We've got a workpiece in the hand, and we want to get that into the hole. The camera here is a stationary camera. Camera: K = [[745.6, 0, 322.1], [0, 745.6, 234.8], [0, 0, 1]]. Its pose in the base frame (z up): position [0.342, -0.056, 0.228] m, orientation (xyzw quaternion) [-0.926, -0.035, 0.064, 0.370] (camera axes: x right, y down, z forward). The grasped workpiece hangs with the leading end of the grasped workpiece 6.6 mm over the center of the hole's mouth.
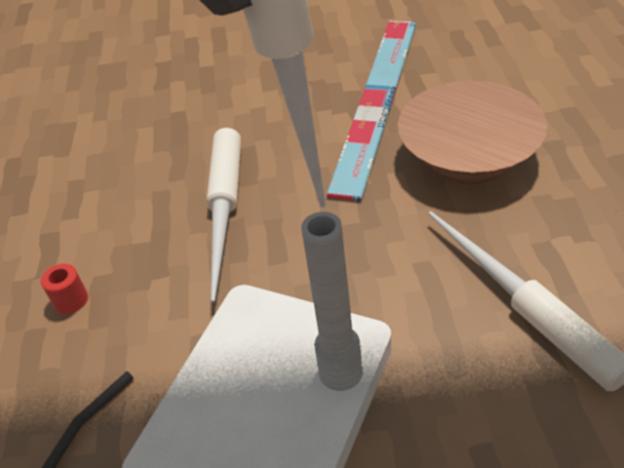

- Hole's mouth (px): (321, 225)

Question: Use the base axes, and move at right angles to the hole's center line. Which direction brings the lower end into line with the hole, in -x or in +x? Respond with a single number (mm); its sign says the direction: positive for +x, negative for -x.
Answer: -1

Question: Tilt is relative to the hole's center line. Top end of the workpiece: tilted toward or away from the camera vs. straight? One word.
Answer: toward

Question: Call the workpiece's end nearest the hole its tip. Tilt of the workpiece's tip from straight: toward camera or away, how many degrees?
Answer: Away, 5°

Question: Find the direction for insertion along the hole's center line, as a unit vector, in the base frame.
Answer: [0.00, 0.00, -1.00]

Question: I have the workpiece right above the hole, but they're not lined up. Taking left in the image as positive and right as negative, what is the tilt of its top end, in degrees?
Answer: 4°
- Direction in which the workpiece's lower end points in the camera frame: [0.15, 0.61, 0.78]

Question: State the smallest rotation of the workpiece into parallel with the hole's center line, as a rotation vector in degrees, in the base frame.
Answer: [-6, 3, 0]
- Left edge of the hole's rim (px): (307, 227)

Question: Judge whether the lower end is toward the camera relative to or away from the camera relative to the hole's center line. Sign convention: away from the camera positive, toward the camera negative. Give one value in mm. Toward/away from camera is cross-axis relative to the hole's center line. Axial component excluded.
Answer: 1
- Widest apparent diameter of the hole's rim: 29 px
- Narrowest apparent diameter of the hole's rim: 20 px
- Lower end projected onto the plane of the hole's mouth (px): (325, 222)
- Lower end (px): (322, 205)
